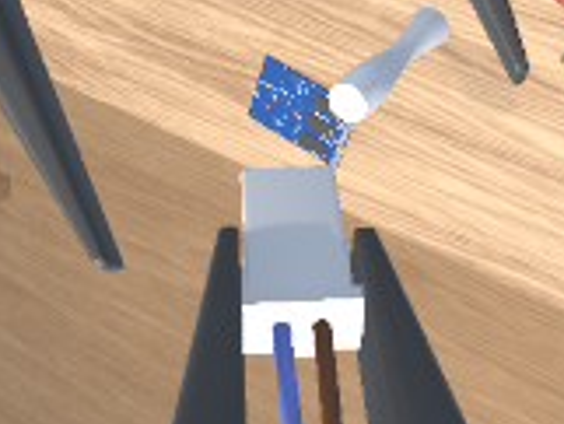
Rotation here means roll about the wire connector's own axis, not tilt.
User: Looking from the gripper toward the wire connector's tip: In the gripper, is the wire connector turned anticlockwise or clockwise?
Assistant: Anticlockwise

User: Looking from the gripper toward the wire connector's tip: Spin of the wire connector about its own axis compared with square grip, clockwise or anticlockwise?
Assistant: Anticlockwise

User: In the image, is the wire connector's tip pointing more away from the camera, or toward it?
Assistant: Away
